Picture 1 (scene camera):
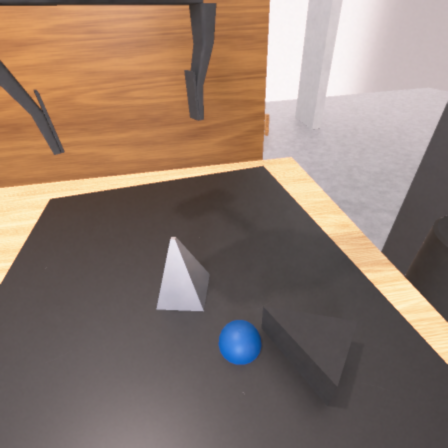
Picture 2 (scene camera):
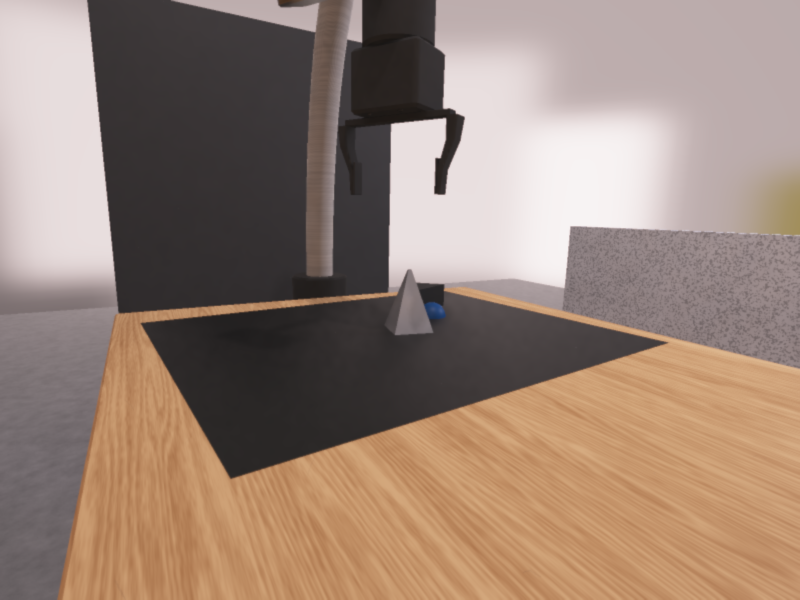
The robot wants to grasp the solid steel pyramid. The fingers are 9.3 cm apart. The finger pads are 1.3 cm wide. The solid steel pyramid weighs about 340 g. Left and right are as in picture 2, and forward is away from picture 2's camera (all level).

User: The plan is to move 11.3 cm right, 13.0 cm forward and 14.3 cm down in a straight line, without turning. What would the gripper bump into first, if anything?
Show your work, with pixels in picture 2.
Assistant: Path of the gripper's tip: [395, 194] to [479, 310]
Height above the table: 14.3 cm to 0.0 cm
After 17.8 cm, a finger hits the triangular block at [429, 287].
Answer: The triangular block
